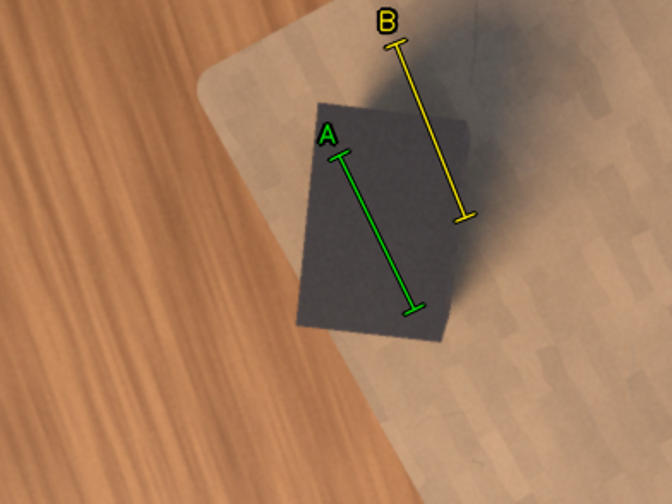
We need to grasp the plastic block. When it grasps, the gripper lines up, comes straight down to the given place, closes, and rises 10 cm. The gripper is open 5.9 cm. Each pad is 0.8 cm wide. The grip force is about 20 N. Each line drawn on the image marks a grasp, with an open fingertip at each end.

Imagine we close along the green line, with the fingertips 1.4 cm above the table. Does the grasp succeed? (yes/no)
no
